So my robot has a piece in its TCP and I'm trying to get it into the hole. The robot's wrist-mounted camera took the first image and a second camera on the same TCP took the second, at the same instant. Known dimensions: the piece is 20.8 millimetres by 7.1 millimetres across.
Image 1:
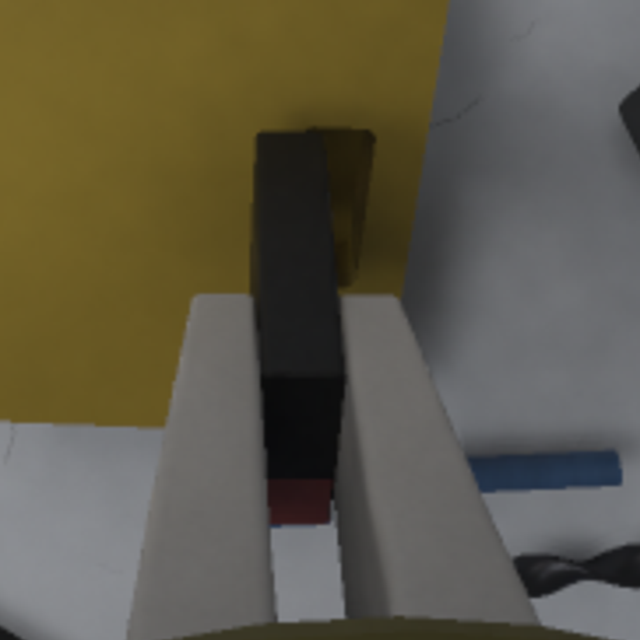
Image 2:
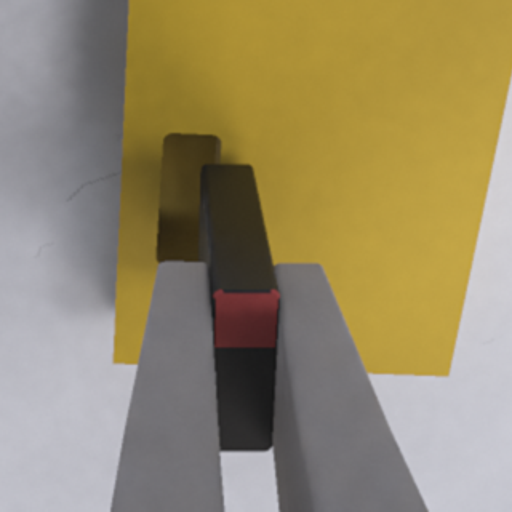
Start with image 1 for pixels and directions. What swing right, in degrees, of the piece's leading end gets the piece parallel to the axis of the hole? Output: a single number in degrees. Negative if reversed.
-1
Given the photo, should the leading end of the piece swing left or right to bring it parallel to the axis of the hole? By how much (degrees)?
1° left
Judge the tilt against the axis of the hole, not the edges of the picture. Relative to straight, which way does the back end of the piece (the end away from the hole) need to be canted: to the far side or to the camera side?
Camera side
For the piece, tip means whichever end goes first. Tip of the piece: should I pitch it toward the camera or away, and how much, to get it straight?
Away, 6°
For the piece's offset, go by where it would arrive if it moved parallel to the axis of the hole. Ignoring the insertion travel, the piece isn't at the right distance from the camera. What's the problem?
It's too close to the camera.
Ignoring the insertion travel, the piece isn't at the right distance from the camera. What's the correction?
Move it farther from the camera.
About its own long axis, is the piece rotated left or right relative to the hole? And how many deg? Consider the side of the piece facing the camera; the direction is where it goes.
2° left
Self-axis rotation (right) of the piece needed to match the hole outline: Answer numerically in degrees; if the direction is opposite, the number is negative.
2
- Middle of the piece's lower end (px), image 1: (285,204)
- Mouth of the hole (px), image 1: (329,210)
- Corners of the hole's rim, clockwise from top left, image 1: (302,126), (377,129), (355,288), (285,285)
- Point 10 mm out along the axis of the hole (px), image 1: (337,269)
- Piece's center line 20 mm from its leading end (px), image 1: (292,351)
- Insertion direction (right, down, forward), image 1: [0.00, -0.47, 0.88]
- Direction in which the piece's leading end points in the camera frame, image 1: [0.01, -0.56, 0.83]
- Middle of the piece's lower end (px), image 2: (224,232)
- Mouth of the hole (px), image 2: (187,201)
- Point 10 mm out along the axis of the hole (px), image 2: (189,245)
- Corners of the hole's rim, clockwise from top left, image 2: (163,132), (222,135), (210,267), (155,264)
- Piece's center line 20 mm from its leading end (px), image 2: (236,315)
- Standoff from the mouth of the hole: 3 mm
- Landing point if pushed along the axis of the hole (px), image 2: (223,219)
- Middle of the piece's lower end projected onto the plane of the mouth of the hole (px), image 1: (284,188)
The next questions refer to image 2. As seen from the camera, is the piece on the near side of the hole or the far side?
far
